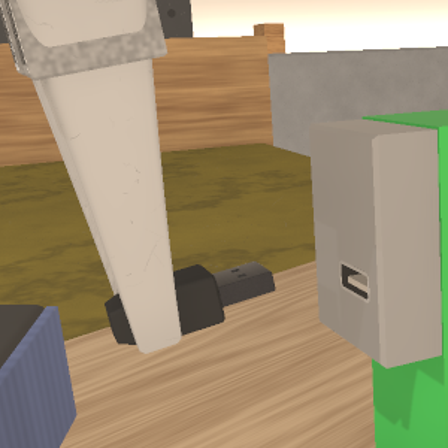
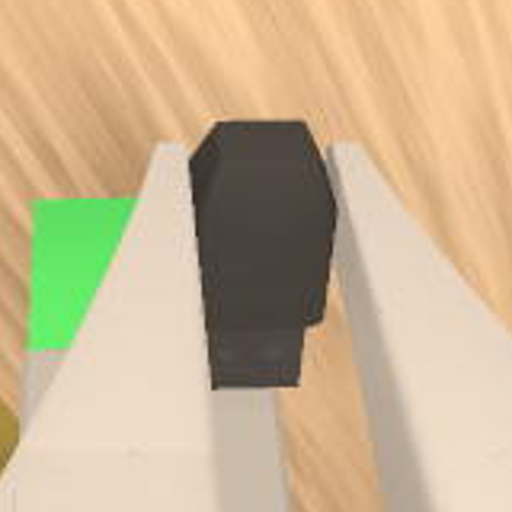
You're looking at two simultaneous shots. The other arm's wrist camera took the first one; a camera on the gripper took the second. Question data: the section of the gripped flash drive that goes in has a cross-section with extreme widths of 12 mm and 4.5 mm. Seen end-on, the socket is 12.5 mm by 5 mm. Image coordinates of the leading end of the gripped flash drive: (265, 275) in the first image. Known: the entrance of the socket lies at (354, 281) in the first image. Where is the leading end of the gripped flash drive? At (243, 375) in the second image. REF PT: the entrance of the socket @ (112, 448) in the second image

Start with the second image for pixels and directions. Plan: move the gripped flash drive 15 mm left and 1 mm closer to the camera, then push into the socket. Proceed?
No. Tilt the gripped flash drive's rear end 8.5 degrees closer to the camera, pivoting on its tip. Turn it 2.4 degrees clockwise, as seen from its rear end. Then make that move, and push it straight in.
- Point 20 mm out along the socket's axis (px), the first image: (263, 297)
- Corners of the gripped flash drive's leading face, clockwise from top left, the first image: (255, 260), (271, 271), (276, 290), (259, 279)
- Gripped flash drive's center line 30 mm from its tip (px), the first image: (127, 318)
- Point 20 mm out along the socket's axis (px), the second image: (107, 347)
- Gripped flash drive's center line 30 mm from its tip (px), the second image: (261, 166)
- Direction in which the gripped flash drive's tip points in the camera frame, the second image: [0.00, 0.83, 0.56]
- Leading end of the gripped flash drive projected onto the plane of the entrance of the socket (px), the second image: (239, 444)
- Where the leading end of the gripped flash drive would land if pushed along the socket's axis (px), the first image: (324, 265)
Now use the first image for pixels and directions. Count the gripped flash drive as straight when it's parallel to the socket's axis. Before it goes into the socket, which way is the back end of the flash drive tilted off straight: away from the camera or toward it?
The back end is tilted 4.5° away from the camera.
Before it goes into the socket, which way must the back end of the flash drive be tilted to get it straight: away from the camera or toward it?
The back end must be tilted 4.5° toward the camera.
